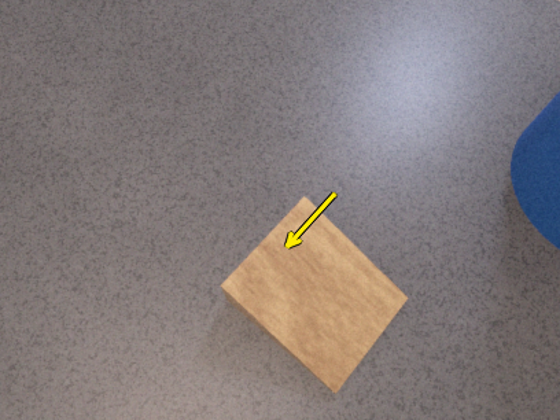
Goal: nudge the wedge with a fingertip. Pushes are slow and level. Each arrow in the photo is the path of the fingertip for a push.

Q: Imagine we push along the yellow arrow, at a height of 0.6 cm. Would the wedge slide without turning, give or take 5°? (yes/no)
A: no
